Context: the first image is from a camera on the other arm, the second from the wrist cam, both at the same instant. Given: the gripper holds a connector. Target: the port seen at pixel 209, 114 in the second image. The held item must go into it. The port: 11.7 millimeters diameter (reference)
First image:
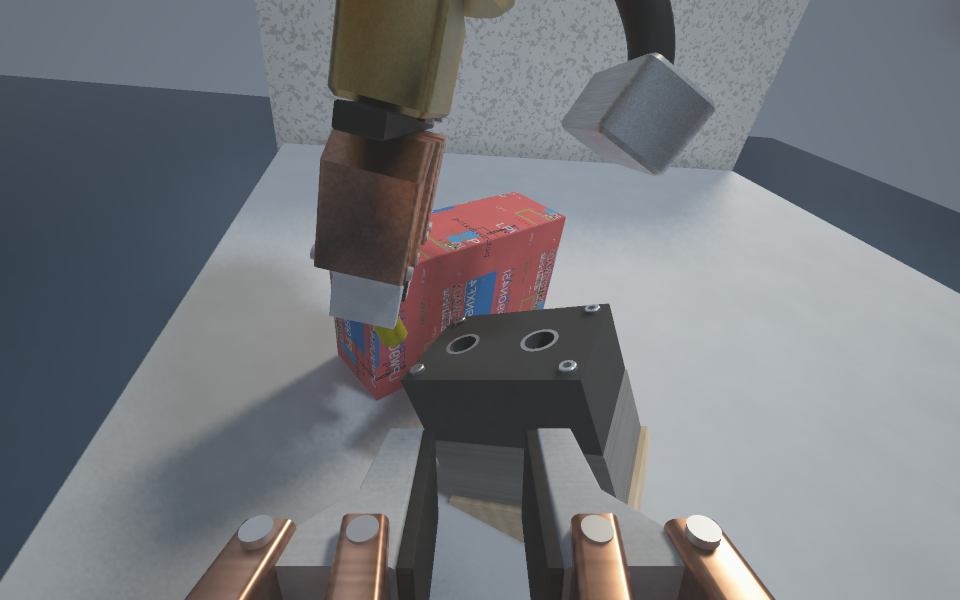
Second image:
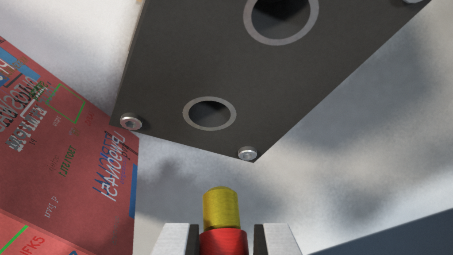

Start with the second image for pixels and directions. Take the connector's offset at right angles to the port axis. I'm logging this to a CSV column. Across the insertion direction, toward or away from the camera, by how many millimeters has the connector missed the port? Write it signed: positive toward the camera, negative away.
-24.5
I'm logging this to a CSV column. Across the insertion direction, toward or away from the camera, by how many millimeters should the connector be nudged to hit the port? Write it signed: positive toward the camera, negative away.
24.5
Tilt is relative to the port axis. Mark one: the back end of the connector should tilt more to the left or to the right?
left
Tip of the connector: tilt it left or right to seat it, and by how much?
Right by 4.1°
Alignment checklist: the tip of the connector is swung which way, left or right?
left
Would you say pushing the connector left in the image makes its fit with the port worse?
No
